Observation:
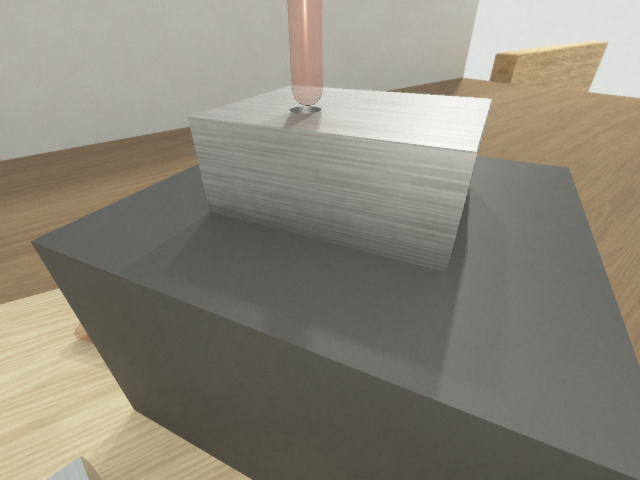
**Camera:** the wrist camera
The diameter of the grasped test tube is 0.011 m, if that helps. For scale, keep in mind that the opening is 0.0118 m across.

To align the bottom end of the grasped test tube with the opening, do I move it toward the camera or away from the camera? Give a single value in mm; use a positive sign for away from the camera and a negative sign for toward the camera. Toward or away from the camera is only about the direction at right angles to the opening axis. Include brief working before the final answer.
Tip at (307, 105), opening at (305, 109)
Gap along the axis ≈ 1.2 mm
Pushed straight in, it lands at (307, 109)
Its miss has a component of 0.5 px away from the camera
Scale that way ≈ 0.61 px/mm
Offset = 0.5 / 0.61 = 0.8 mm
So: -0.8
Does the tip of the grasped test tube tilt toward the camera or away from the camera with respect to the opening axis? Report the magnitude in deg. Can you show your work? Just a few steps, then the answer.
If it were straight, the grasped test tube would be seen about 79° from end-on
It's seen about 79° from end-on
Its top leans 79 - 79 = 0°
So: 0 deg
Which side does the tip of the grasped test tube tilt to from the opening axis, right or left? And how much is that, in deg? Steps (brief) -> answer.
Tip at (307, 105)
20 mm back along its center line: (305, 40)
If it were straight, that would be at (305, 40)
The difference has a component of 0.4 px right
At about 3.04 px/mm, that's 0.4 / 3.04 = 0.1 mm
Its top leans asin(0.1 / 20) = 0° that way
So: 0 deg
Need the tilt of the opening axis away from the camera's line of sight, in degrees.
78 deg
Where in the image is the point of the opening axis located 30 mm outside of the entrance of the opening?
(301, 7)
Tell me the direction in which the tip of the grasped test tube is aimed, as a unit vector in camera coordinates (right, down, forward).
[0.00, 0.82, 0.57]
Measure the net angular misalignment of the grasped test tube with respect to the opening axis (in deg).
0 deg
